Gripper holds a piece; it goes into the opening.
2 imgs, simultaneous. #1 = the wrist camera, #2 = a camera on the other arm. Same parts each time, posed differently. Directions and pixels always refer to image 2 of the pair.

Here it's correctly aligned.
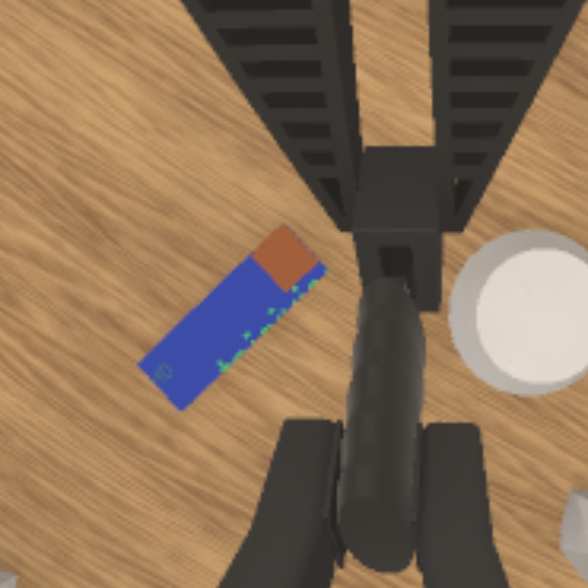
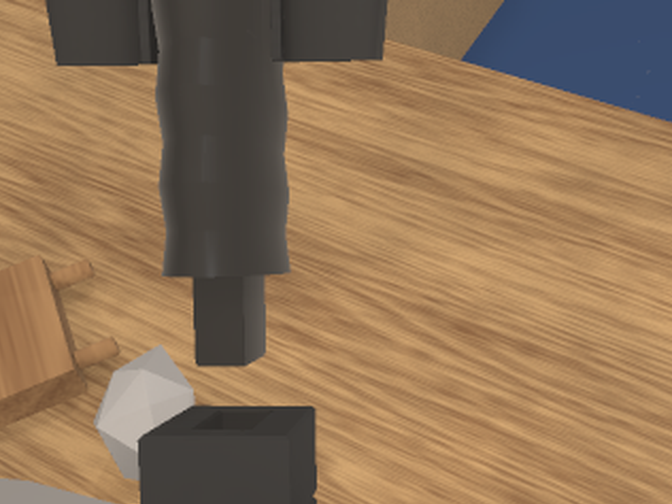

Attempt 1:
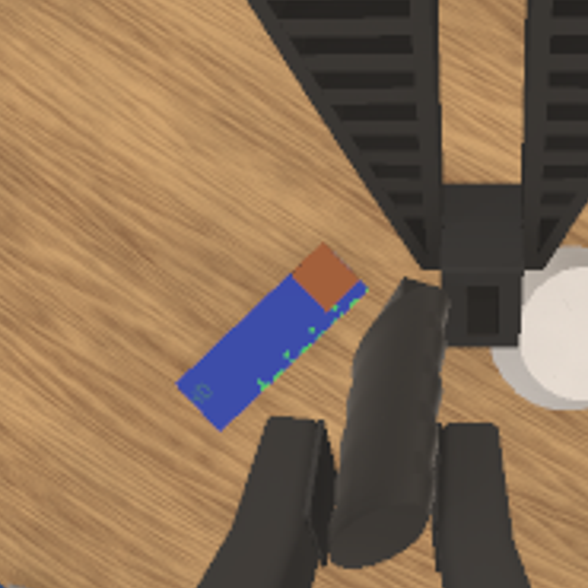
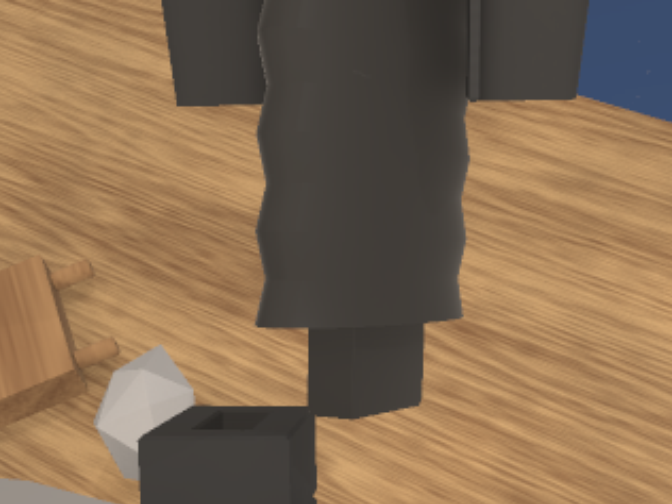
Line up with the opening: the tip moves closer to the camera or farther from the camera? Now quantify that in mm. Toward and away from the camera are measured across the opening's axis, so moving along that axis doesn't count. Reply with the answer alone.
7.3 mm farther
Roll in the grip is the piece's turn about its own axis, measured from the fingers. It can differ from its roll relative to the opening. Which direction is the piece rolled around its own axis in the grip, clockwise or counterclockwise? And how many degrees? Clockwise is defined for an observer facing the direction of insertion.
25 degrees clockwise
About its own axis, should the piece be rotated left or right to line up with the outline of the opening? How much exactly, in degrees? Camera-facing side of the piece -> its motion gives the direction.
25 degrees right
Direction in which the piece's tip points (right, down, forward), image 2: [-0.02, 0.98, 0.21]
